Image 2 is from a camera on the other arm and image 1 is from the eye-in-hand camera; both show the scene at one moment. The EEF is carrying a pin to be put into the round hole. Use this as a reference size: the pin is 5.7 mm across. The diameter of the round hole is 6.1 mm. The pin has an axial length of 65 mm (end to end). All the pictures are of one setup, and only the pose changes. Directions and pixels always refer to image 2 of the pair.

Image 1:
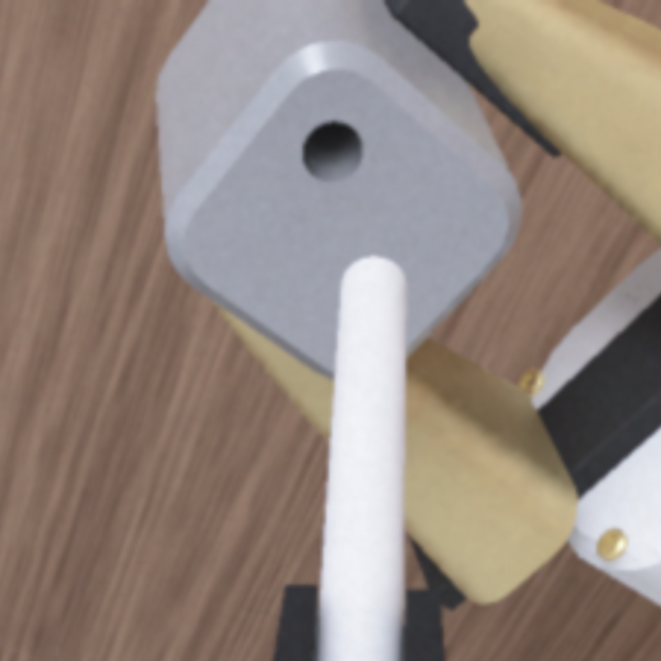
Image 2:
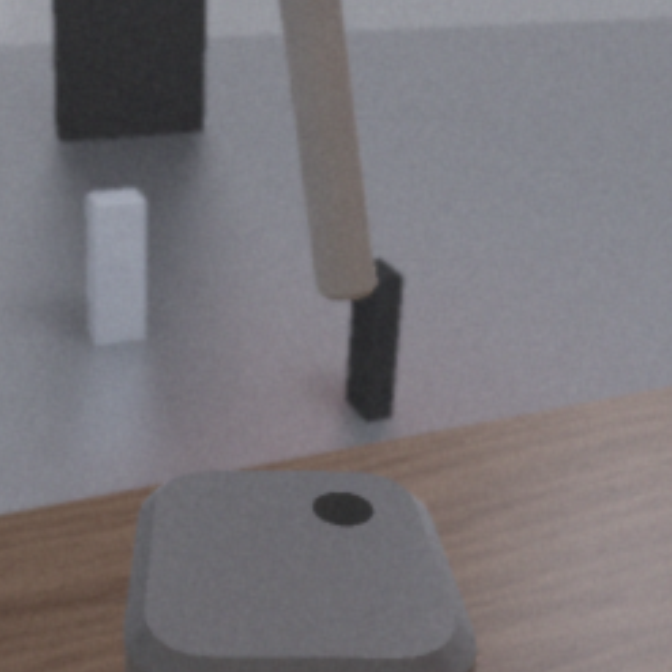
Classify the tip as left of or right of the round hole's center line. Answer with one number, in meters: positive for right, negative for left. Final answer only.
0.000
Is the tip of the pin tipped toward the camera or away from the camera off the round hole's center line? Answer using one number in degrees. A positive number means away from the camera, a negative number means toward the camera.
-4
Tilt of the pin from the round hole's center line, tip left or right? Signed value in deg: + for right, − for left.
9
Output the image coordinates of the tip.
x=347, y=294
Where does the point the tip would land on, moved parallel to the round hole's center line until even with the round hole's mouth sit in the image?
x=339, y=518

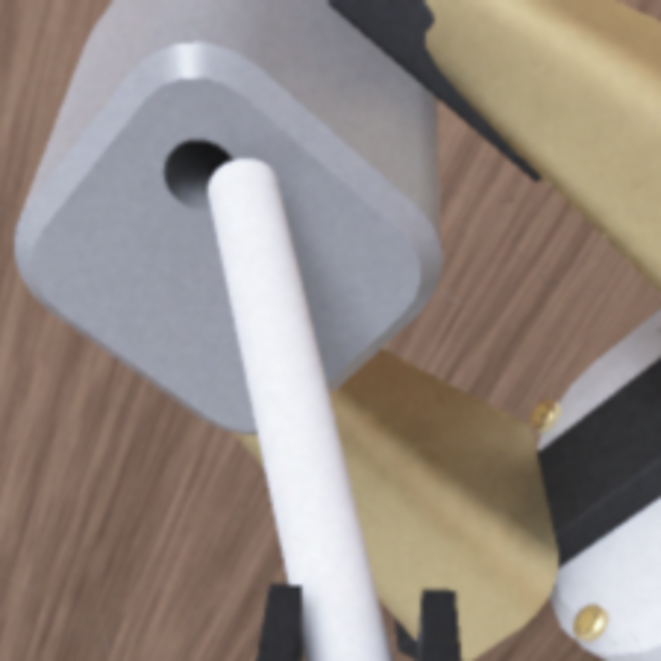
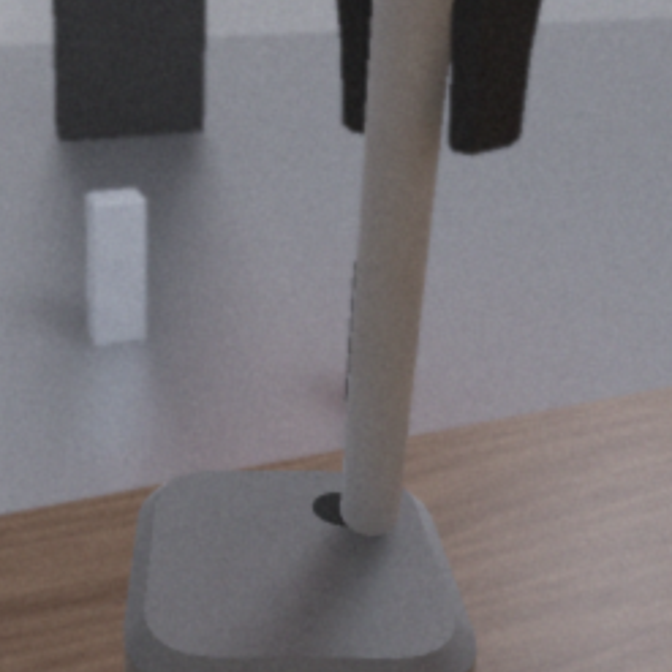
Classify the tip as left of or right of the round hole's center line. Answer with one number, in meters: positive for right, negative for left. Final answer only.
0.003
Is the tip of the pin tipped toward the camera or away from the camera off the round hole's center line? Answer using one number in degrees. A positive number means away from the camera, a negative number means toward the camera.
19
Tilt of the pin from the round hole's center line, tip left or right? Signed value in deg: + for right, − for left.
-1
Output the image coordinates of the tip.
x=369, y=515
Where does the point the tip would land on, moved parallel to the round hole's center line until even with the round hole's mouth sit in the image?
x=368, y=523

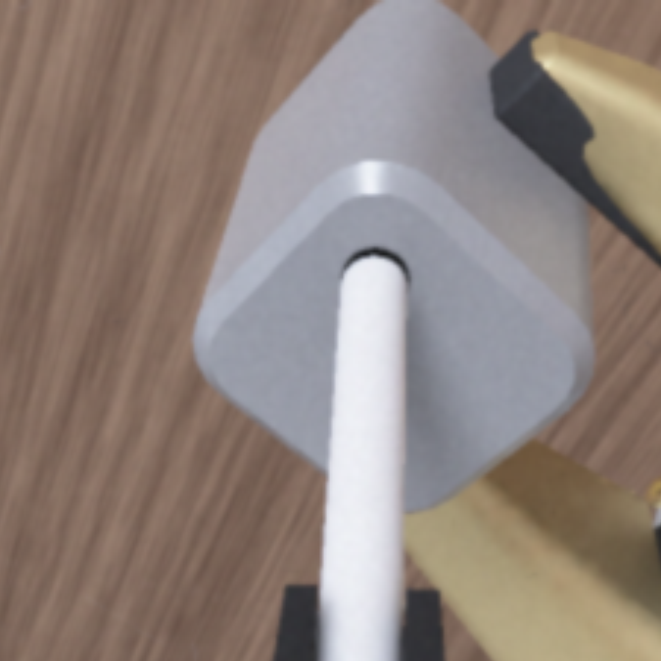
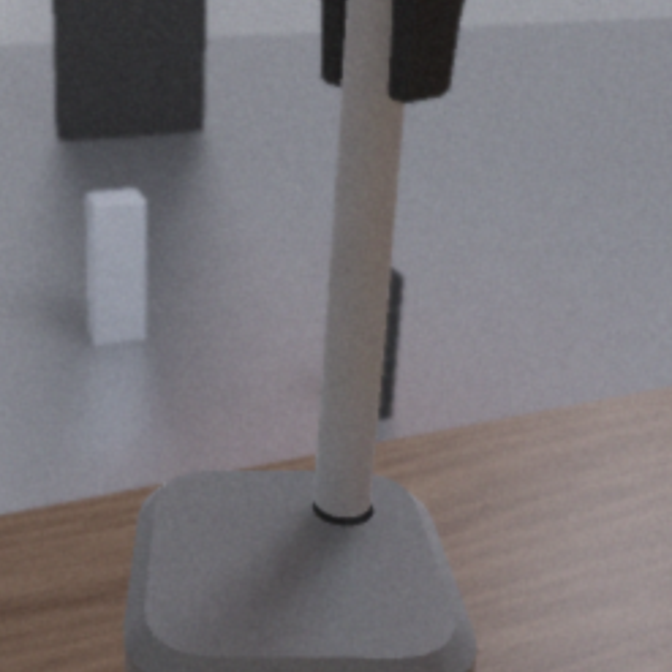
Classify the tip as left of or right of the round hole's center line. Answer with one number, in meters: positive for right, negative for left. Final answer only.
0.000
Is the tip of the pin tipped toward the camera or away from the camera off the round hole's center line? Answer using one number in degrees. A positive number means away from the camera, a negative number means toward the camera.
4
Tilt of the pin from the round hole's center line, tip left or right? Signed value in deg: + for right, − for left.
-2
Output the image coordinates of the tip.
x=341, y=505
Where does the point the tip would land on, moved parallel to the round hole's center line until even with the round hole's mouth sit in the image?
x=341, y=508

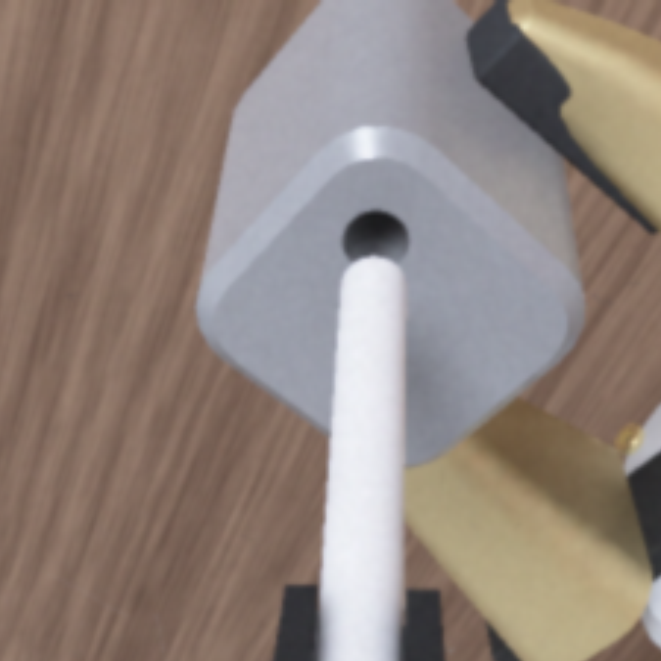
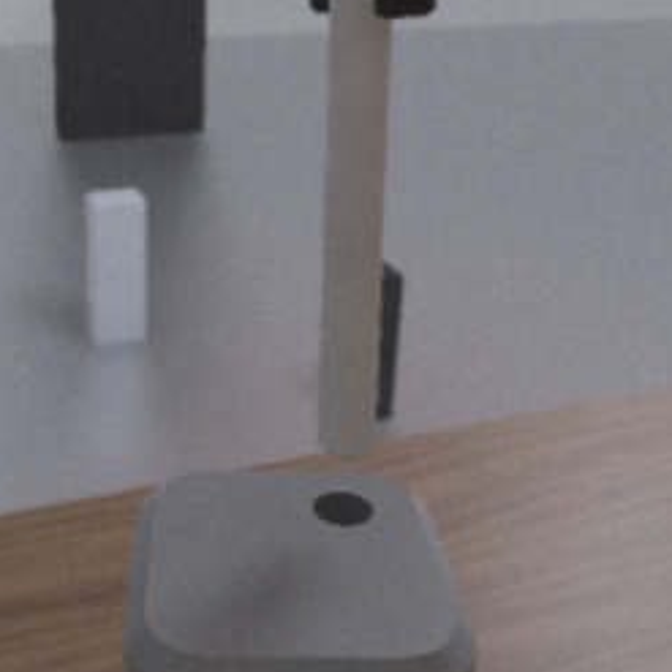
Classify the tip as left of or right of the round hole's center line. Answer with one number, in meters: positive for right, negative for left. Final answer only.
0.000
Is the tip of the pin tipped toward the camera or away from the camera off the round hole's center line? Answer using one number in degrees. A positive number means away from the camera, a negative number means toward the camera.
0
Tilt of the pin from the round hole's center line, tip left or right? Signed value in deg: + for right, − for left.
0
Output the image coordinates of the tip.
x=345, y=446
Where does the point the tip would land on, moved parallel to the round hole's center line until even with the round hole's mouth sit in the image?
x=342, y=508
